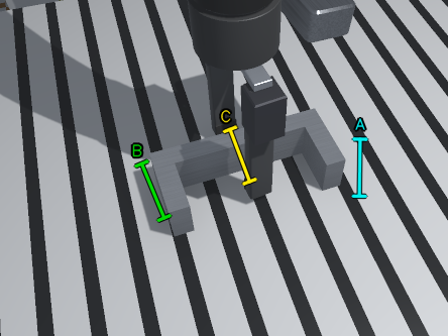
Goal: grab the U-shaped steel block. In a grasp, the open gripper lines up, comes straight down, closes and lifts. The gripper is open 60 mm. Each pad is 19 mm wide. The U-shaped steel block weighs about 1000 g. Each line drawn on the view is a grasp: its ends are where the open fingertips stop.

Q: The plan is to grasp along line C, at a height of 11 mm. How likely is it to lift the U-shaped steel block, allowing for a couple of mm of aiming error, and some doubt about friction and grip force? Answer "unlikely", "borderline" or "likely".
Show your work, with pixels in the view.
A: Open fingertips: (230, 129) and (249, 181)
Way in: clear.
The fingers overlap it by 23 mm from their tips.
Width at the pads: 16 mm
Once gripped, the pads press on it head-on.
Weight: about 1000 g
Center of mass: (243, 160), 10 mm horizontally from the middle of where it's gripped
The pads can hold that.
Answer: likely
